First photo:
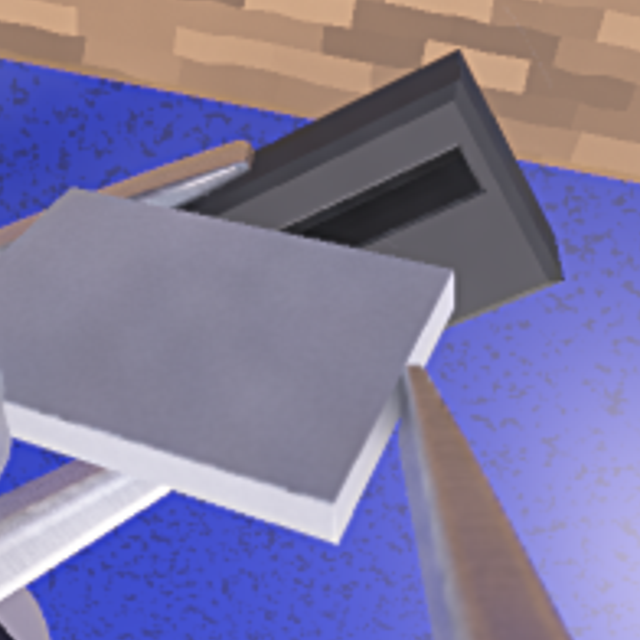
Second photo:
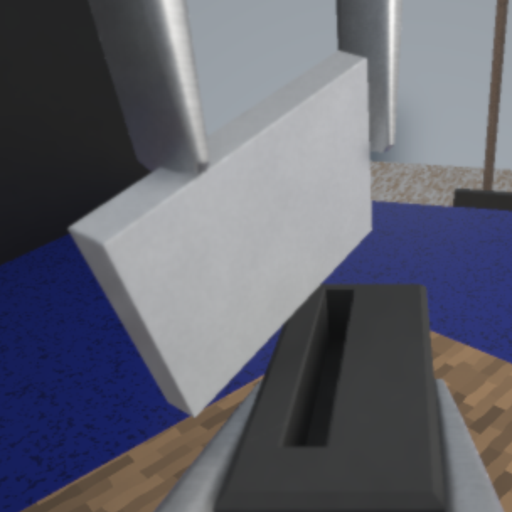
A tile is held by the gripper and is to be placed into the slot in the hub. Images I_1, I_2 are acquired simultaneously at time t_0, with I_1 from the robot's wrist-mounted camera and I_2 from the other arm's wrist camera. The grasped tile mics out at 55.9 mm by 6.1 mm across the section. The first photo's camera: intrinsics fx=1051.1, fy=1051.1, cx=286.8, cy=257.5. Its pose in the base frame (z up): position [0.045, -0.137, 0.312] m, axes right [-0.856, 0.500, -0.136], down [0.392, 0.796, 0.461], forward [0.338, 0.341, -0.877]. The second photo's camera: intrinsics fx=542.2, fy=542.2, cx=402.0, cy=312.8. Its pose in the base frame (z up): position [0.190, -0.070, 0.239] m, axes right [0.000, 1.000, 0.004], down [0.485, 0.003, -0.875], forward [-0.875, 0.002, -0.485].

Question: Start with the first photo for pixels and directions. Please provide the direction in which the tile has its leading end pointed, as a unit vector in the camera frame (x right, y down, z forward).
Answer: [0.41, -0.58, 0.70]
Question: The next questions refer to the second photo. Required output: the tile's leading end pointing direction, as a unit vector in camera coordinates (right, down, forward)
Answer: [-0.02, 0.65, 0.76]
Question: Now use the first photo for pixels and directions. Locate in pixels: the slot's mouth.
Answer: x=289, y=252
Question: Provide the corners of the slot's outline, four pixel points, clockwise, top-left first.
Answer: x=118, y=307, x=458, y=147, x=481, y=190, x=143, y=343
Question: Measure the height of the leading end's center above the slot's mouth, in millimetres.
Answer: 10 mm
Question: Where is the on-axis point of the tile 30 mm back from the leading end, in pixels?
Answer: x=135, y=394
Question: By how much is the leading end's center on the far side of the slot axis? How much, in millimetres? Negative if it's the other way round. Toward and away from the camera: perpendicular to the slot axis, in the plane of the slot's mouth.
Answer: -5
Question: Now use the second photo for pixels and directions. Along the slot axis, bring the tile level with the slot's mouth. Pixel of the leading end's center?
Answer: x=289, y=348
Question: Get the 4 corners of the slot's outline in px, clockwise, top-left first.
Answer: x=325, y=287, x=353, y=287, x=325, y=444, x=281, y=444
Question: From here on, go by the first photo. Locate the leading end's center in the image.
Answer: x=251, y=242
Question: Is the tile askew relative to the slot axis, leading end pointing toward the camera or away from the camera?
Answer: toward
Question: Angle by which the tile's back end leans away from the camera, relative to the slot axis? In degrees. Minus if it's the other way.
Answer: 16
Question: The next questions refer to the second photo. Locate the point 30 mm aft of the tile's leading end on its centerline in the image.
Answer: x=256, y=176
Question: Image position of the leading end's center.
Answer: x=284, y=304
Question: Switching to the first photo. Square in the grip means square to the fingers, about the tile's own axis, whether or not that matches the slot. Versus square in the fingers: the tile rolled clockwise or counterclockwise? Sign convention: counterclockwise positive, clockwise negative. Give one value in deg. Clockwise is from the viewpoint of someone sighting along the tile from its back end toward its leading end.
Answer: 4
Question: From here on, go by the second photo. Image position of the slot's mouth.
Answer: x=325, y=348
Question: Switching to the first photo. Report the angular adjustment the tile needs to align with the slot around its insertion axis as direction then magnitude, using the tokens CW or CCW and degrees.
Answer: CCW 29
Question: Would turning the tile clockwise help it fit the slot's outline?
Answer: No.
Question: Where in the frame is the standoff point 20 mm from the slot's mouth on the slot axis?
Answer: x=268, y=323
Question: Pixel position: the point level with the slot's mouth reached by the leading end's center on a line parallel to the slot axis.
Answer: x=263, y=210
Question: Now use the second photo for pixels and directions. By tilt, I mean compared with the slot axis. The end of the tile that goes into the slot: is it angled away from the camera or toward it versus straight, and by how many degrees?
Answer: Away from the camera, 20°
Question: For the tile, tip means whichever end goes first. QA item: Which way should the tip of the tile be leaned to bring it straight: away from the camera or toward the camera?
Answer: The tip should be leaned 20° toward the camera.
